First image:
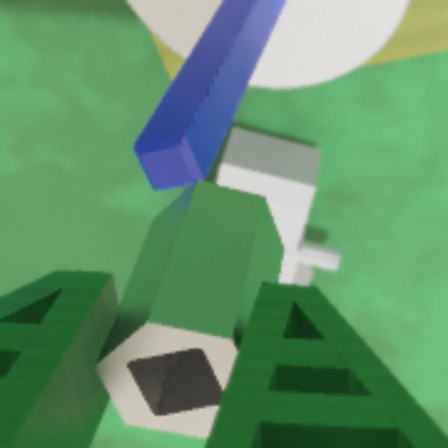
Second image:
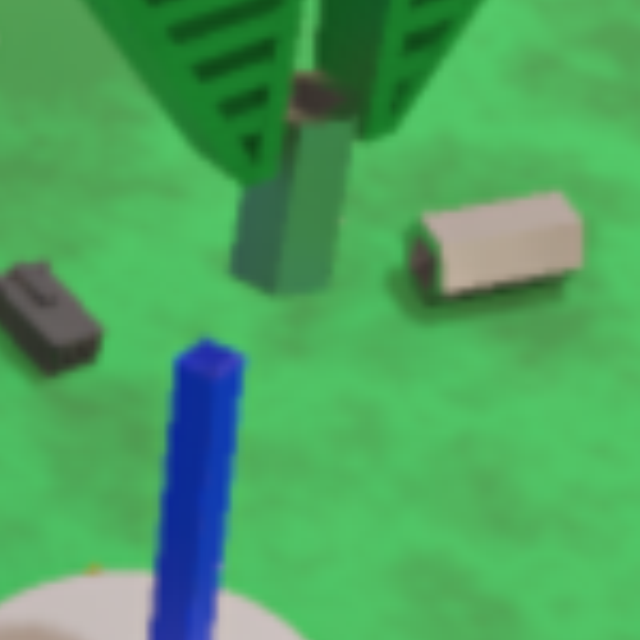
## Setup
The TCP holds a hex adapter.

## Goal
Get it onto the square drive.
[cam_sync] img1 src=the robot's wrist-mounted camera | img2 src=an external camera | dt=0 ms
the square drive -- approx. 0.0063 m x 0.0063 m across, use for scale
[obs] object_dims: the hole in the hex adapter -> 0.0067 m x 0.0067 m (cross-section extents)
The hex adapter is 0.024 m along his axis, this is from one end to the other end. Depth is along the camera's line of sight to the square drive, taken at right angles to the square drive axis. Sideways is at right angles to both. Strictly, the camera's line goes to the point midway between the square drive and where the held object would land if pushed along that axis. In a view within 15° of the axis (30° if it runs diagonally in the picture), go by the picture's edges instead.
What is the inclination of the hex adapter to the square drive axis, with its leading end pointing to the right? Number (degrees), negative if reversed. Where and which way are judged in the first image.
-3

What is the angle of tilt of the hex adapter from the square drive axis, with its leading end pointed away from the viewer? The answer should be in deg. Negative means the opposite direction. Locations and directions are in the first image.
3

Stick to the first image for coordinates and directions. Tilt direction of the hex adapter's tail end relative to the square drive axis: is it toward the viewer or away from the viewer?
toward

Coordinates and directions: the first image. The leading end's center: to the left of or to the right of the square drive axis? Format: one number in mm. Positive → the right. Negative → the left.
8.0

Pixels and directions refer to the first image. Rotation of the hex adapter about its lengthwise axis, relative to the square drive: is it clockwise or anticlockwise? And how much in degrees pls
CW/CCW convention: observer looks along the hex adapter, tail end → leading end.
clockwise, 1 degree

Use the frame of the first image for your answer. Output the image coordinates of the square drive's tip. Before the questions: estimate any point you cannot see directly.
[166, 167]

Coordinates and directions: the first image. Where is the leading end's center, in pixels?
[221, 232]

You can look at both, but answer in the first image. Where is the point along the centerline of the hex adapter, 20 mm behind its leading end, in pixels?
[185, 355]

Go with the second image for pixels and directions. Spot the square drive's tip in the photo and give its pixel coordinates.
[210, 352]

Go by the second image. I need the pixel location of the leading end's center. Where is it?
[280, 269]

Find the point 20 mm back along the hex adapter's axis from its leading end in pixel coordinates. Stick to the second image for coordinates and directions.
[303, 123]

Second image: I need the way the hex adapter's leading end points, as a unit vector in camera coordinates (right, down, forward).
[-0.04, 0.82, 0.58]

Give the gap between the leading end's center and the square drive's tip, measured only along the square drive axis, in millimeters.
9.9 mm

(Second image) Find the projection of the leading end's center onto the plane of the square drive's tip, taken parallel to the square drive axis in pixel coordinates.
[272, 337]

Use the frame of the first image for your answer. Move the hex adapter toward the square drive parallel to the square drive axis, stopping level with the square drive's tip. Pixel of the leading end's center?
[240, 183]

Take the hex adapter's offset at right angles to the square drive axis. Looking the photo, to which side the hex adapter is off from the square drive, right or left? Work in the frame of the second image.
Right
